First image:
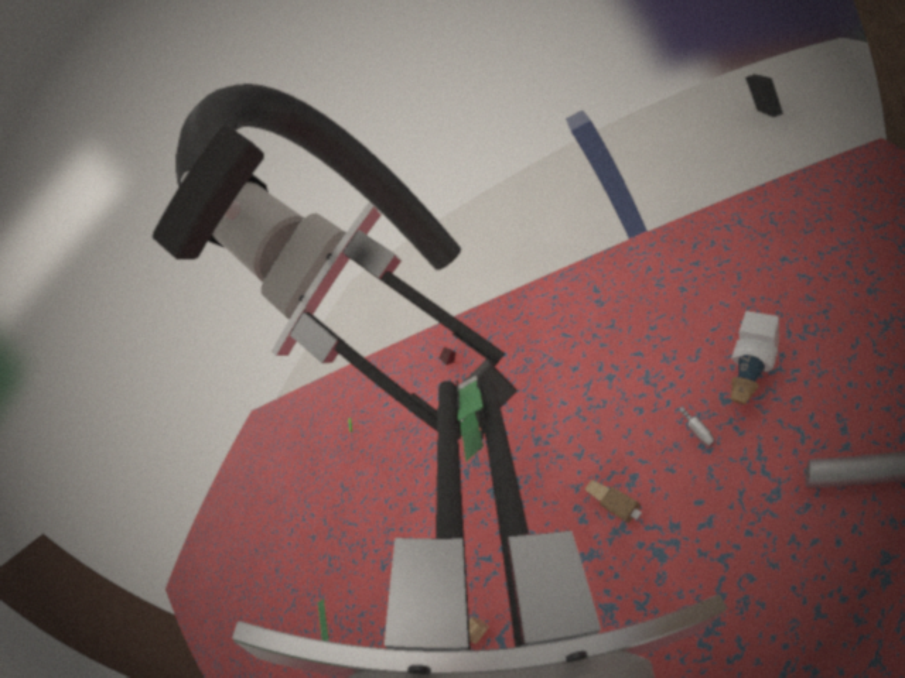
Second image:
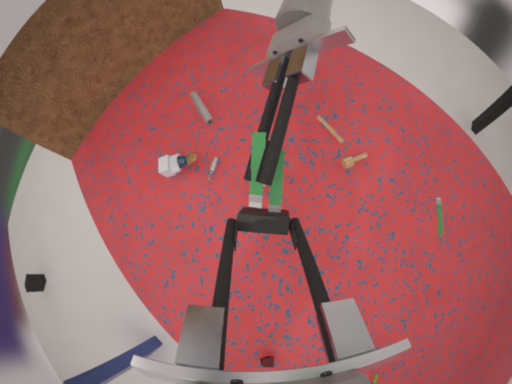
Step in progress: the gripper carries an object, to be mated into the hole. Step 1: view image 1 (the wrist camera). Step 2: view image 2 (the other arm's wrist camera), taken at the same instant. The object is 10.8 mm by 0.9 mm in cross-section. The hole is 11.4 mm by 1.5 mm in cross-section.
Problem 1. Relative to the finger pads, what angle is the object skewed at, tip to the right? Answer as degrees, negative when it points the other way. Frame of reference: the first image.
3

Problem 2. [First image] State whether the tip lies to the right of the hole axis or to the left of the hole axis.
Left

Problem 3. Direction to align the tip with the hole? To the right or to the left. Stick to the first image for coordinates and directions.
Right

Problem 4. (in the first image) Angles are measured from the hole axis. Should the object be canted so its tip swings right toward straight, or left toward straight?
Left

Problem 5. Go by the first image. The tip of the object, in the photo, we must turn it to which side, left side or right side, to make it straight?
left

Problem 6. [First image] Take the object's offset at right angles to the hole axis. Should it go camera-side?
No.

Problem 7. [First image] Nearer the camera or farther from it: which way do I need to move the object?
Farther from it.

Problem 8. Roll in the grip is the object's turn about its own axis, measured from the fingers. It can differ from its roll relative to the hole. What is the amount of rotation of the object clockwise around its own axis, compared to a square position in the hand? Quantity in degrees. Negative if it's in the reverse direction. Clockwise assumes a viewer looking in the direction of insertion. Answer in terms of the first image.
-31

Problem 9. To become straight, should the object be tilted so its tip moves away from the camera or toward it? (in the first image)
It should be tilted so its tip moves toward the camera.

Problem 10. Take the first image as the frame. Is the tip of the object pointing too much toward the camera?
No

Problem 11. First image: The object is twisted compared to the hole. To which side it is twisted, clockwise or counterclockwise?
Clockwise

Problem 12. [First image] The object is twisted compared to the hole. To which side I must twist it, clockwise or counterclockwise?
Counterclockwise

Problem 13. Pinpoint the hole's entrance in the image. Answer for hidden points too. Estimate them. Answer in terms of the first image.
[486, 394]

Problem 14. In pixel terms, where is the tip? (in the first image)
[467, 381]

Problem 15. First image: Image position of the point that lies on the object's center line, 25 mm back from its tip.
[468, 392]

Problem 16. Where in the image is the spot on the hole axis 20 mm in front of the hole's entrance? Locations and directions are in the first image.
[490, 405]

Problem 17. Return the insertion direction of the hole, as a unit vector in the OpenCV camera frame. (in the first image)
[-0.02, -0.13, 0.99]

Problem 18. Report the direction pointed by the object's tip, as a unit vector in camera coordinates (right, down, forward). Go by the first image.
[0.02, -0.10, 0.99]

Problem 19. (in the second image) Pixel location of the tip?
[255, 207]

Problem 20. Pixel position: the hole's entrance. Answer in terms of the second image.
[256, 210]

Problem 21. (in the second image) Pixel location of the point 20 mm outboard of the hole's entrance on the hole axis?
[257, 187]

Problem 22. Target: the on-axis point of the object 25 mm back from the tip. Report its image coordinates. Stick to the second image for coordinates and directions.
[257, 175]

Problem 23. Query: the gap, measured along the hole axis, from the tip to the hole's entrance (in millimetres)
6.7

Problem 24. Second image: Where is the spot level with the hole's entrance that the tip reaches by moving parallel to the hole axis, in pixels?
[254, 215]

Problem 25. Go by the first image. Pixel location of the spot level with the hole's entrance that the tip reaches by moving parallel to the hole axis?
[467, 378]
